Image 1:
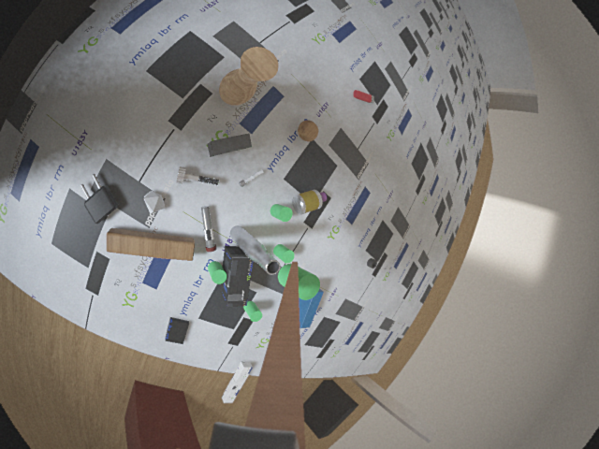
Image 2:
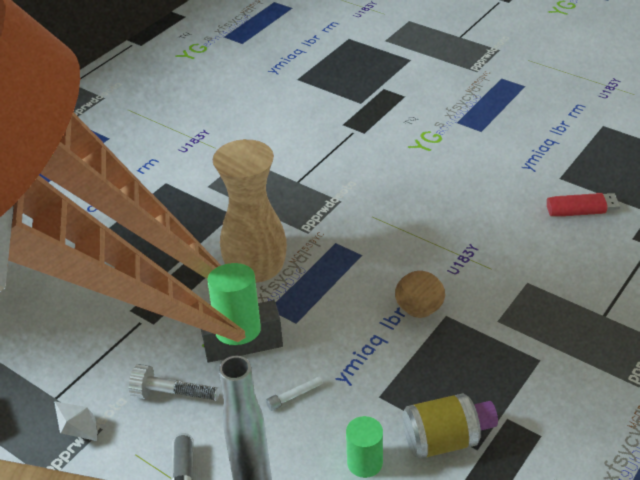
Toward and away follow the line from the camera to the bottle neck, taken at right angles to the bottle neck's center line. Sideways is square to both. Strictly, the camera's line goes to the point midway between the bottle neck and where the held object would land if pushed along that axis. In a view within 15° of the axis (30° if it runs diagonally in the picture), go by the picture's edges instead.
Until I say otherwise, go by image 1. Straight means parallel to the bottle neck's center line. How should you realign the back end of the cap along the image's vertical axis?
Tilt it down

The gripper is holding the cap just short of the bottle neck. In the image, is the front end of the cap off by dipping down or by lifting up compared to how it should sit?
down

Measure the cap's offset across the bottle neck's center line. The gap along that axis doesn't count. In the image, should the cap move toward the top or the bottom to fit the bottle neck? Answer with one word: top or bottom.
bottom

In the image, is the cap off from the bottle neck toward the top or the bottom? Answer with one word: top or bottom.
top

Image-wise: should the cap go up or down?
Down

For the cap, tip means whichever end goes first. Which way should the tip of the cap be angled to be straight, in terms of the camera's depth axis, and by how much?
Toward the camera, 6°
